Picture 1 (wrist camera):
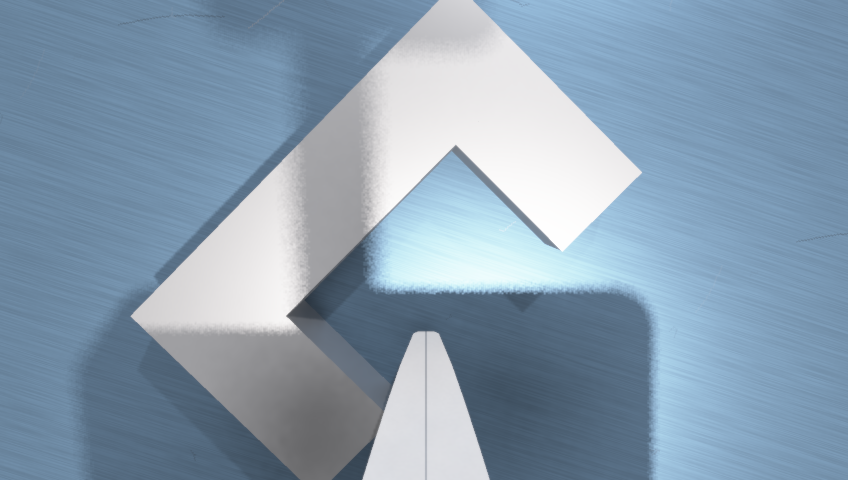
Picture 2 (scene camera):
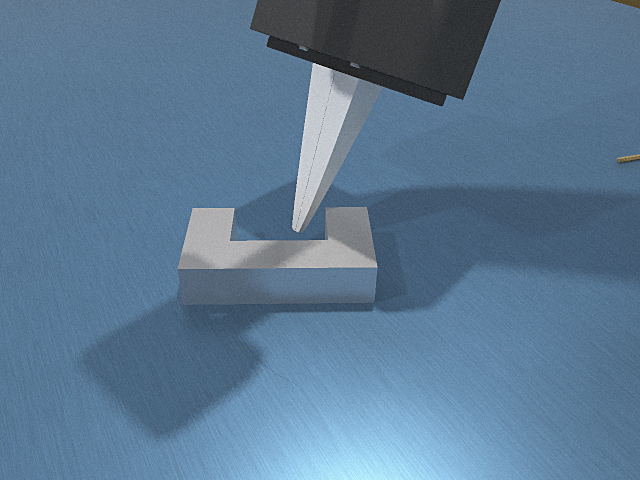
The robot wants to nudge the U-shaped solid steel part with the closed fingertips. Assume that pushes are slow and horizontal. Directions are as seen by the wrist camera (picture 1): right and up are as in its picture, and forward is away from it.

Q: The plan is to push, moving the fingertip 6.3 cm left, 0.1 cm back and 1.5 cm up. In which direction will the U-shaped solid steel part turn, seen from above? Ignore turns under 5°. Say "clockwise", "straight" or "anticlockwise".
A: clockwise

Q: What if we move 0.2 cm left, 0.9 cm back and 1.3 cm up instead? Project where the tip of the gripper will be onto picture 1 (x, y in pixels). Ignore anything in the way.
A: (416, 282)
